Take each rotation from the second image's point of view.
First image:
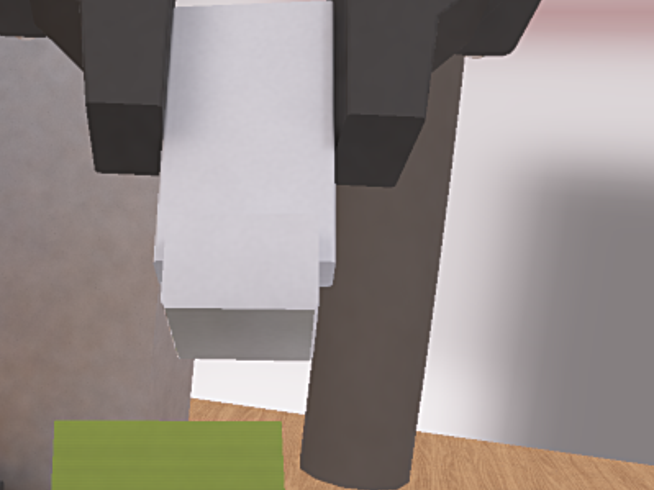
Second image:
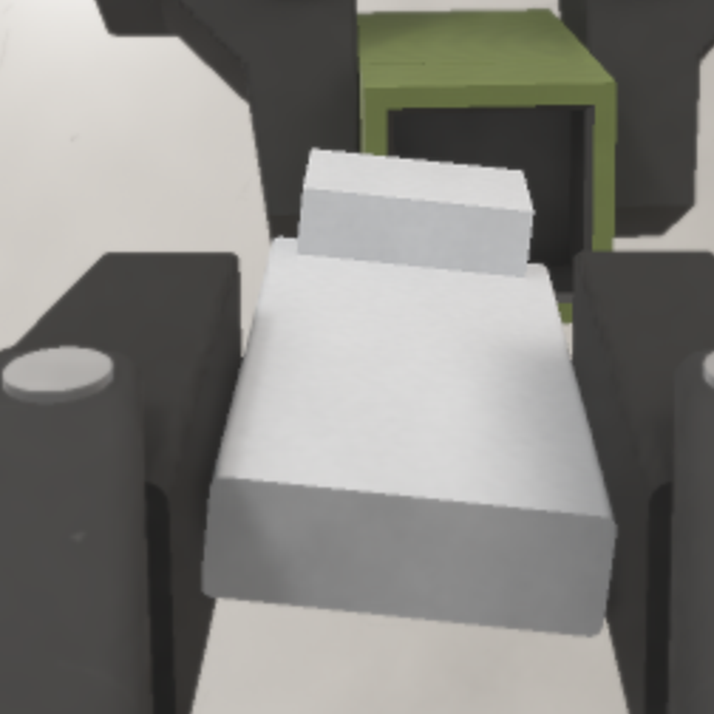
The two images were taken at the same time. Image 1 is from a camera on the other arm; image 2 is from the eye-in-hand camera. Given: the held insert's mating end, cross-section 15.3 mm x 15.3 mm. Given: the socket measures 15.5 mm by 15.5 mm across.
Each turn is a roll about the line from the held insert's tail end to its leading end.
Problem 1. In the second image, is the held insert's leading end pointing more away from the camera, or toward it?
away
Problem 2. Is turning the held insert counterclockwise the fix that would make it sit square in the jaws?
yes
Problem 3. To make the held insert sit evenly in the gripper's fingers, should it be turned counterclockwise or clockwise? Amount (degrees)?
counterclockwise, 6°
